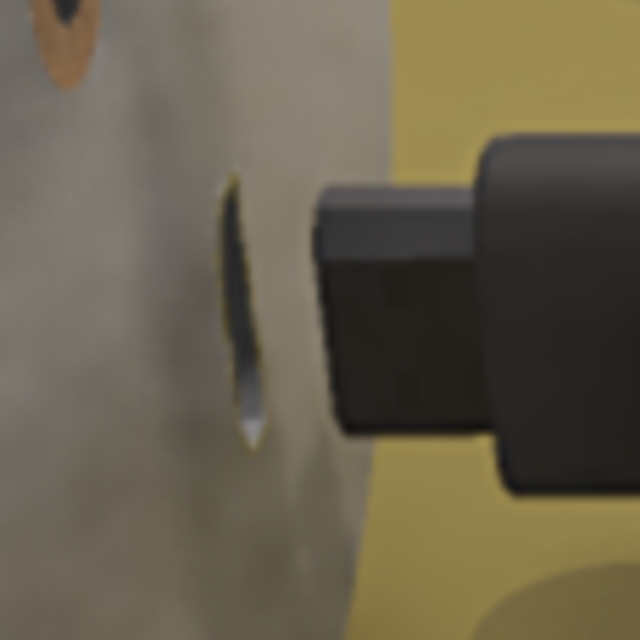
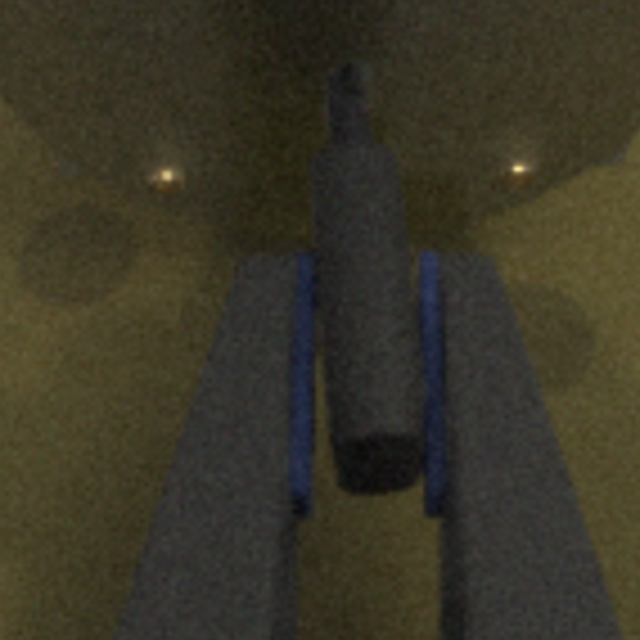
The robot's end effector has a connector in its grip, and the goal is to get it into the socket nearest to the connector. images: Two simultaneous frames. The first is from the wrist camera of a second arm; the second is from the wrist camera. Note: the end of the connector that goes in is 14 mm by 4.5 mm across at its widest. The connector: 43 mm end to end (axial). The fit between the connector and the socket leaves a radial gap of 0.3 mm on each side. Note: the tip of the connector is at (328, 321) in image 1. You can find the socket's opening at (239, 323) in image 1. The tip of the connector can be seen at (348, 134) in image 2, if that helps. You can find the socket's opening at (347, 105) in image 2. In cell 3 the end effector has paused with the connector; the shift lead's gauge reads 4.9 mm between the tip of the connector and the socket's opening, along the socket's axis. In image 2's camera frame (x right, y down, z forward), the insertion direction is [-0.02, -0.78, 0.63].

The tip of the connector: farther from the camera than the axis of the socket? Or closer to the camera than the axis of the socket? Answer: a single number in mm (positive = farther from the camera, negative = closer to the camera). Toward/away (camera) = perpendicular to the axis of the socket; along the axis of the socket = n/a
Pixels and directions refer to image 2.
0
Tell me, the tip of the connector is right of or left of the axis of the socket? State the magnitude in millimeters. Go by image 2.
0 mm
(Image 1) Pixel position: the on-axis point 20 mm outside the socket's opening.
(605, 329)
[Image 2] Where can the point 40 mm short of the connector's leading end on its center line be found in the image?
(377, 443)
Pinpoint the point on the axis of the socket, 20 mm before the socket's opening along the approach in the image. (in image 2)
(350, 239)
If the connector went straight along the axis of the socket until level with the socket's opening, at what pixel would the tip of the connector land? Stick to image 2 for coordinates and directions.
(347, 104)
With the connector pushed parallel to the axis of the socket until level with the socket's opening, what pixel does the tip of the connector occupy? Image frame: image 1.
(239, 320)
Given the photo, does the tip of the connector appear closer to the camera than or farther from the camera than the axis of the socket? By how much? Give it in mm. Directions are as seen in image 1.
0 mm
